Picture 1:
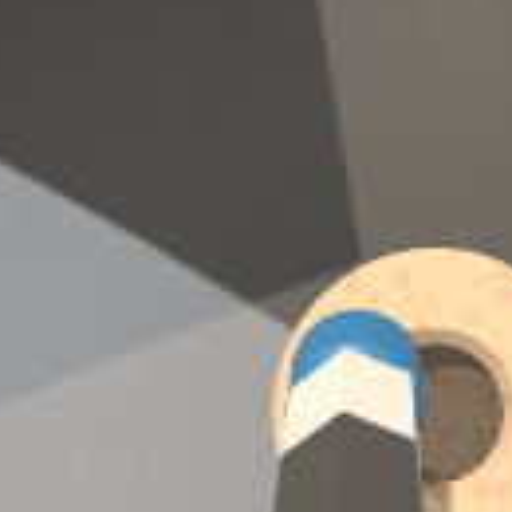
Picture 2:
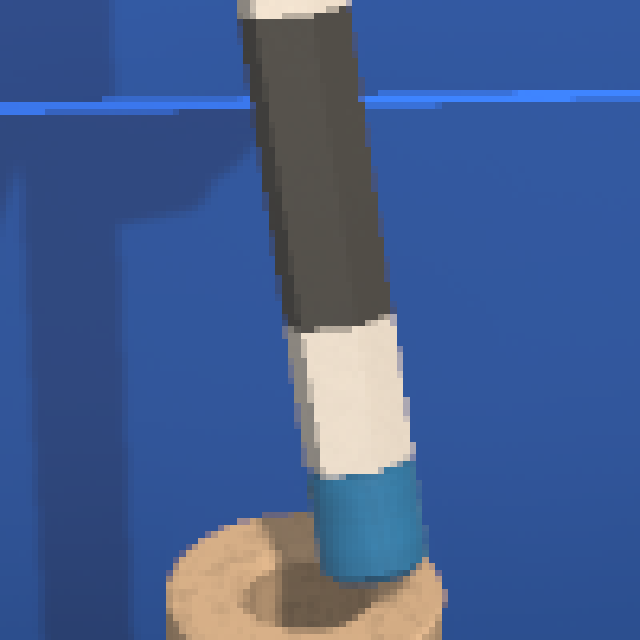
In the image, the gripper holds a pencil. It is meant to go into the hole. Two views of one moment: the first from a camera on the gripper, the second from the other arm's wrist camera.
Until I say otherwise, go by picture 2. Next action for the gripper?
Swing the pencil's back end 10° right and 19° towards the camera, pivoting on its leading end. Shift the pencil 5.8 mm left and 1.6 mm away from the camera. Then push it straight in.
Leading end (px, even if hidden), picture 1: x=356, y=369
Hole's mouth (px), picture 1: x=432, y=413
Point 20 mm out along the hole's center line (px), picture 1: x=412, y=407
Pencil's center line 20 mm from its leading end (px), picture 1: x=353, y=471
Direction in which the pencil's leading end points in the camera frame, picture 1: [0.03, -0.46, 0.89]
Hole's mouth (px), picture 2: x=305, y=588
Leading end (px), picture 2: x=375, y=572
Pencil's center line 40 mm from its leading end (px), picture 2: x=307, y=103
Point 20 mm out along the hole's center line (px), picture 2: x=311, y=389
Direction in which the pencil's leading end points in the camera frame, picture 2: [0.11, 0.96, 0.26]
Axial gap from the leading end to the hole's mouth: 3.0 mm
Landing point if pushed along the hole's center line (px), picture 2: x=374, y=601
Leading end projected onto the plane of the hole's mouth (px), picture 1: x=361, y=371
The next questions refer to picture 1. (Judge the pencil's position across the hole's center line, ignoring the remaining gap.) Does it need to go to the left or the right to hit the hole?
right
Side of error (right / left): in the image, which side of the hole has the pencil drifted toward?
Left
